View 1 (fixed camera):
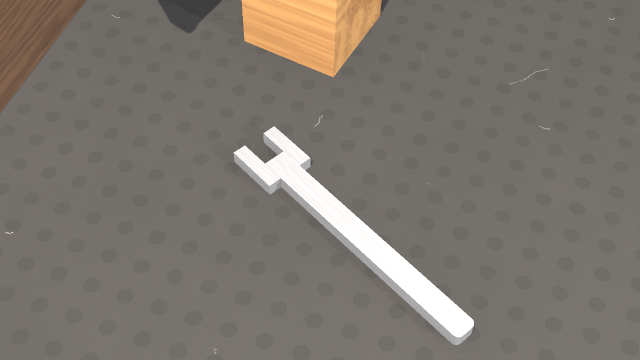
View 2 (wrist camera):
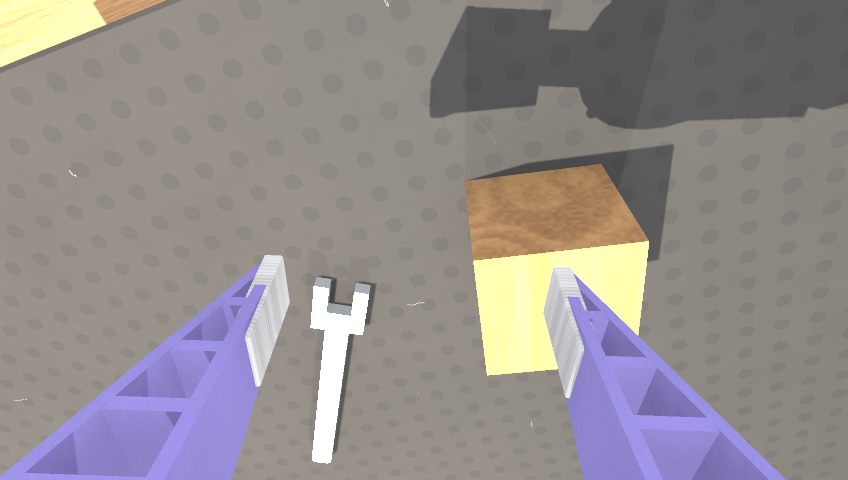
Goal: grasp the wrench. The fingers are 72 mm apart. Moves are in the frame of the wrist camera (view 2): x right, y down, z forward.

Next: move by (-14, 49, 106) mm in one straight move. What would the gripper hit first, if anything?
The cube

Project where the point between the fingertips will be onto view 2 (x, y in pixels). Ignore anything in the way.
(391, 366)
